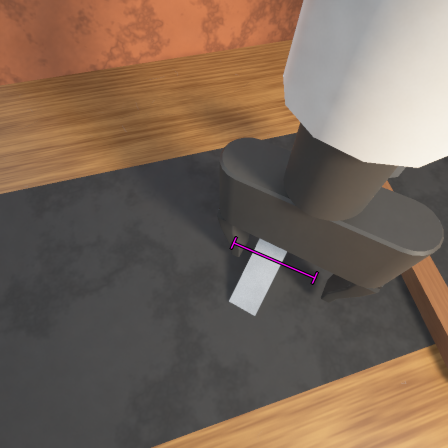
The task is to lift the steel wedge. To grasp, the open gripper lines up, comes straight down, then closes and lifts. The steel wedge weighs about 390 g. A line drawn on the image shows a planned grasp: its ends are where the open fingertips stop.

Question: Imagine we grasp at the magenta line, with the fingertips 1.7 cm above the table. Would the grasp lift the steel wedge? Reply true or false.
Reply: true

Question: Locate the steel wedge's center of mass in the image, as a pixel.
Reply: (266, 260)
